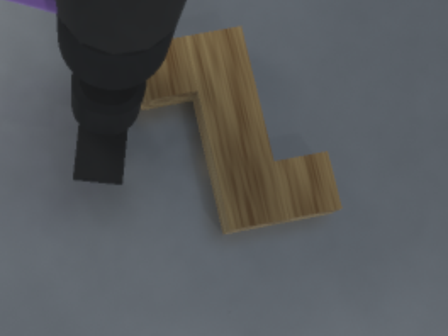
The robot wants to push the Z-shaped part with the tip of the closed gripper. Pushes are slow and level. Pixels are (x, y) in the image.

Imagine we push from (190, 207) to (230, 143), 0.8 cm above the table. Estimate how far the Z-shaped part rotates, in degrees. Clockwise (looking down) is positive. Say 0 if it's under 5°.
-12
